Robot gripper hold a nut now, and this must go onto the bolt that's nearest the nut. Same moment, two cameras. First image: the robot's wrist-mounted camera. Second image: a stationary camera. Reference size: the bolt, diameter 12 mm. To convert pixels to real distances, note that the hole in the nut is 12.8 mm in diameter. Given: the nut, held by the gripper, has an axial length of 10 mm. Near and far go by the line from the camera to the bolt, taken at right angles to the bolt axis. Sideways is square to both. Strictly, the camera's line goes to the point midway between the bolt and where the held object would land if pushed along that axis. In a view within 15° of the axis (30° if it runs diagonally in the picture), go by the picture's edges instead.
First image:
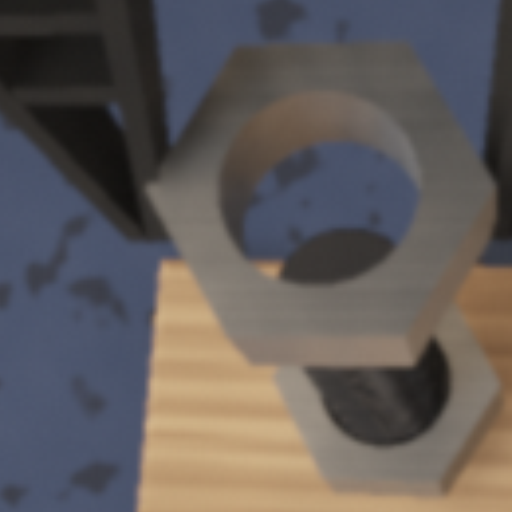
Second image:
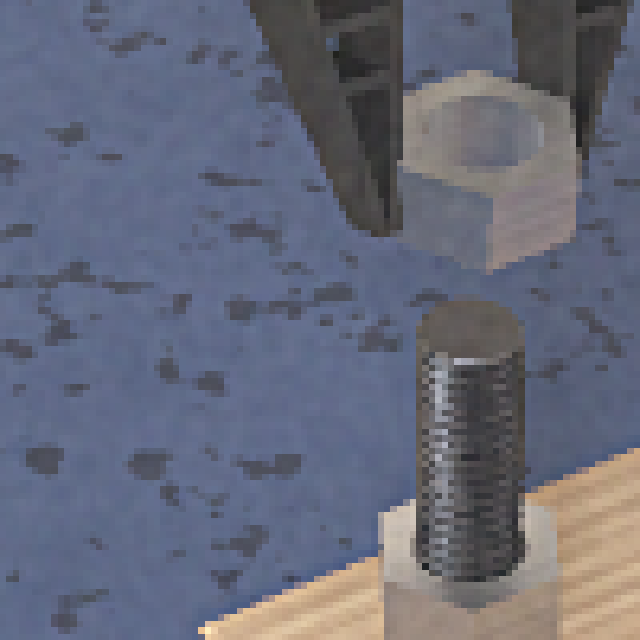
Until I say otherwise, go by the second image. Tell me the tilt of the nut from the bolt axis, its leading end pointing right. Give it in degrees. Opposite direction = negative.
-3
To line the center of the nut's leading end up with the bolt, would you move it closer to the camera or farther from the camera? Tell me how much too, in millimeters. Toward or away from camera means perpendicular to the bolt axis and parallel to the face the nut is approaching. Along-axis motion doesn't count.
1.2 mm closer
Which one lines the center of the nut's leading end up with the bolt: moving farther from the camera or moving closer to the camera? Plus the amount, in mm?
1.2 mm closer
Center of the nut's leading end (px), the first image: (335, 229)
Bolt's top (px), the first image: (344, 296)
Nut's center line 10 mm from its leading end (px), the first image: (318, 188)
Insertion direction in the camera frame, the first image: [0.15, 0.26, 0.95]
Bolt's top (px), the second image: (470, 329)
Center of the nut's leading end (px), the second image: (478, 208)
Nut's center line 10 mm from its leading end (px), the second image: (483, 134)
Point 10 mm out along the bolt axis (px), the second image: (470, 255)
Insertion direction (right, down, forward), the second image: [0.03, 0.85, 0.53]
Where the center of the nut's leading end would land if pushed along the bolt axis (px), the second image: (477, 322)
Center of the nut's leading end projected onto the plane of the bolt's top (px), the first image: (361, 289)
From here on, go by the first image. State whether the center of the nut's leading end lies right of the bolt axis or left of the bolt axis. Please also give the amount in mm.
1.5 mm right
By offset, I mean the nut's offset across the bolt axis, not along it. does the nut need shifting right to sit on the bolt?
no
